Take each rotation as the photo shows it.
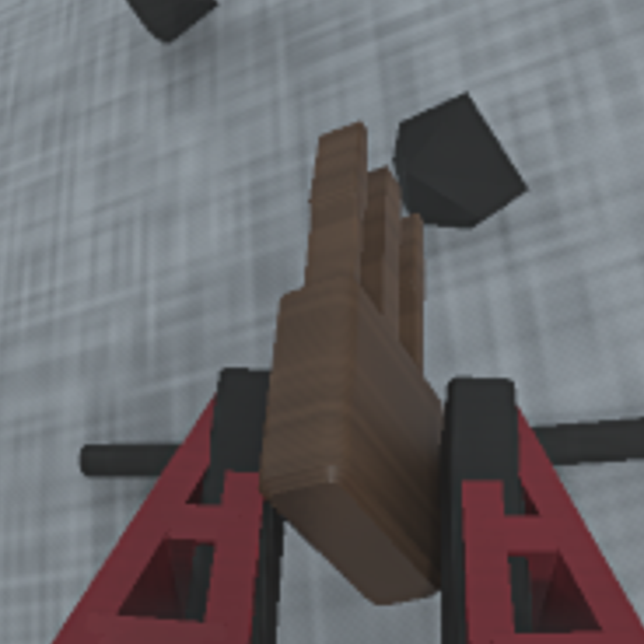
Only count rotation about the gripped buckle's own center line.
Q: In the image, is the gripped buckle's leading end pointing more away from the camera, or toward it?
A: Away
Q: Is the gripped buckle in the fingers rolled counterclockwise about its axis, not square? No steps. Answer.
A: Yes
